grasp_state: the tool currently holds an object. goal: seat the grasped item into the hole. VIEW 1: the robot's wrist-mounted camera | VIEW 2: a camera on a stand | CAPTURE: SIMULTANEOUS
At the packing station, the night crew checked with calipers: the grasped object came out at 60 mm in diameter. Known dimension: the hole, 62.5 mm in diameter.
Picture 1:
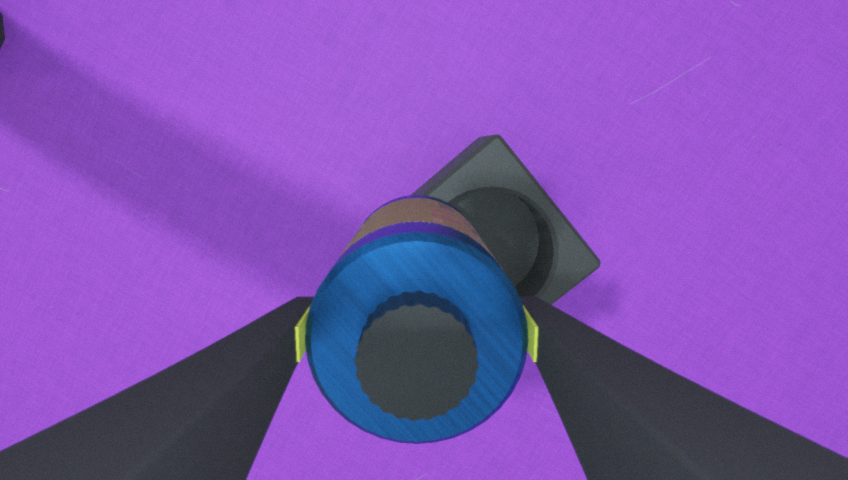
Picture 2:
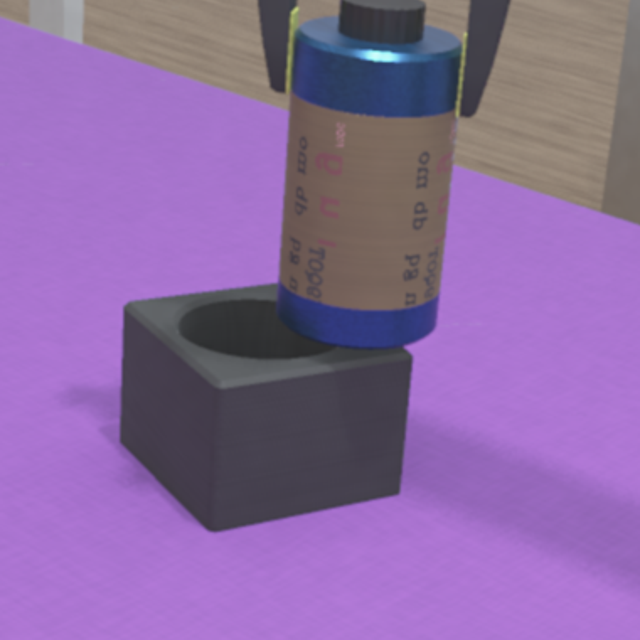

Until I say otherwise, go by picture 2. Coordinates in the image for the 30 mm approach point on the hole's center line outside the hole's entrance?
x=266, y=249
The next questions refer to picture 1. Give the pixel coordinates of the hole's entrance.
x=490, y=255
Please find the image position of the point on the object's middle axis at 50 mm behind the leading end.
x=416, y=286
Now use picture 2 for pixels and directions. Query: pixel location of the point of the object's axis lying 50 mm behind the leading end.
x=367, y=192
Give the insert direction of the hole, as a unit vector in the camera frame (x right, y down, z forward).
[-0.10, 0.92, 0.39]
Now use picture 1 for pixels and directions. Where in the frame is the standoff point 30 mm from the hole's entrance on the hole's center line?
x=499, y=270
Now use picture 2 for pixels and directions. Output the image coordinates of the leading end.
x=356, y=320
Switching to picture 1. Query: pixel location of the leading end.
x=416, y=258
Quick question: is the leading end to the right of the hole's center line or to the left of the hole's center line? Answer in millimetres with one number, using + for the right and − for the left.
-35.5
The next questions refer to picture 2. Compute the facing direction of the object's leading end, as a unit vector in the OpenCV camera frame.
[-0.10, 0.92, 0.39]
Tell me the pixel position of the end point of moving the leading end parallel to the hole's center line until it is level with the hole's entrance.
x=355, y=337
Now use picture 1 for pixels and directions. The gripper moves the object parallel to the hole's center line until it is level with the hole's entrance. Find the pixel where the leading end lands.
x=416, y=255
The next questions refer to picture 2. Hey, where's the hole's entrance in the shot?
x=262, y=324
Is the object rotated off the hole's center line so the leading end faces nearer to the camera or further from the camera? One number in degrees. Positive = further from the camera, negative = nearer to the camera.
0
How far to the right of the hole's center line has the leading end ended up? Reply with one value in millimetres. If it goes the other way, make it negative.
35.0
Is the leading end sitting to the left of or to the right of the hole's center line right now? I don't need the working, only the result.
right
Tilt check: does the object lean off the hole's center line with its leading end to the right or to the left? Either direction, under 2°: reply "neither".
neither
